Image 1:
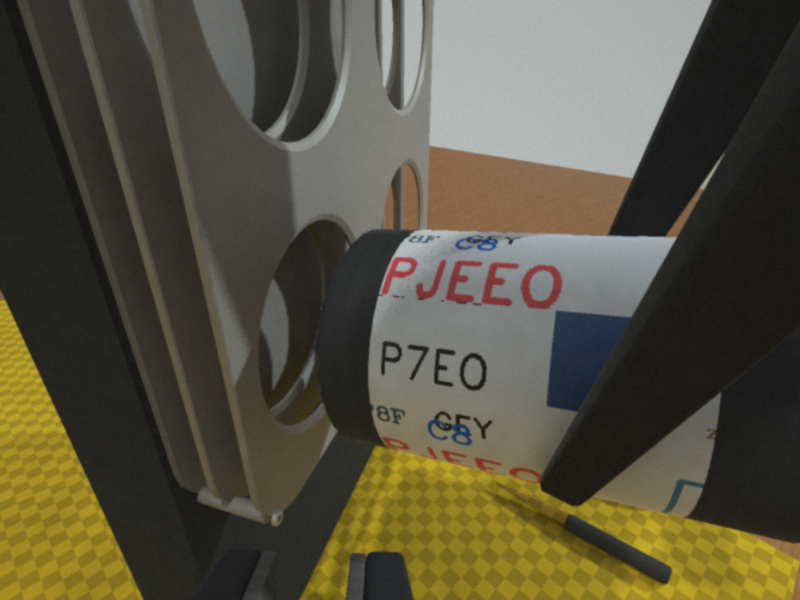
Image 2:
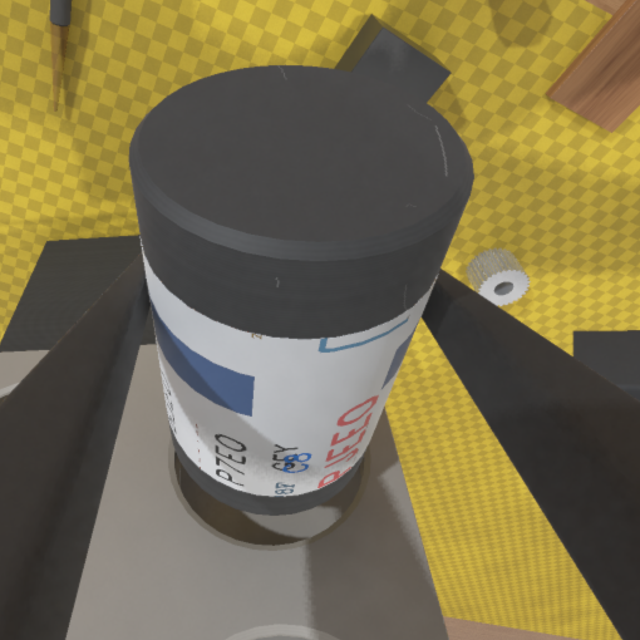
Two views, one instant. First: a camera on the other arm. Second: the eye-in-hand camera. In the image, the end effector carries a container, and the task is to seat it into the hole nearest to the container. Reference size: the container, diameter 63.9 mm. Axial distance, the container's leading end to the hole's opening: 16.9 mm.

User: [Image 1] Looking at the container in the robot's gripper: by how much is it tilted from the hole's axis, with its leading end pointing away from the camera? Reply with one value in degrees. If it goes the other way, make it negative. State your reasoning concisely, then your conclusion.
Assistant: If it were straight, the container would be seen about 71° from end-on
It's seen about 64° from end-on
Its tail end leans 71 - 64 = 7° nearer to the camera, so its leading end points further from the camera
Final answer: 7
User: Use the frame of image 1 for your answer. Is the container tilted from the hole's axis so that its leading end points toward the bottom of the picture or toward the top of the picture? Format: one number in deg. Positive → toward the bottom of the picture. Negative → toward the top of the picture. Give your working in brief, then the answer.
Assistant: Leading end at (370, 332)
50 mm back along its center line: (537, 354)
If it were straight, that would be at (536, 362)
The difference has a component of 7.8 px toward the top of the picture
At about 3.66 px/mm, that's 7.8 / 3.66 = 2.1 mm
Its tail end leans asin(2.1 / 50) = 2° that way, so its leading end points toward the bottom of the picture
Final answer: 2
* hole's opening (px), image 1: (321, 323)
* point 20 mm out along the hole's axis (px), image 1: (380, 333)
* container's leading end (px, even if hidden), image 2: (267, 416)
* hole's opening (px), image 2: (267, 445)
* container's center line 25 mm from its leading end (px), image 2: (272, 373)
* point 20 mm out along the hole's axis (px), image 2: (265, 410)
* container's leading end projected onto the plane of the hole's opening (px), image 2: (268, 445)
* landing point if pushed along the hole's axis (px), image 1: (320, 324)
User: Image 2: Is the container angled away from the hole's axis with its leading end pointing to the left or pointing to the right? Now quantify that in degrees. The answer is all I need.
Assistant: left, 5 degrees
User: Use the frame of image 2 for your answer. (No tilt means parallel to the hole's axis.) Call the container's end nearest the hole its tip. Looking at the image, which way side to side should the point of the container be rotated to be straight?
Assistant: Right
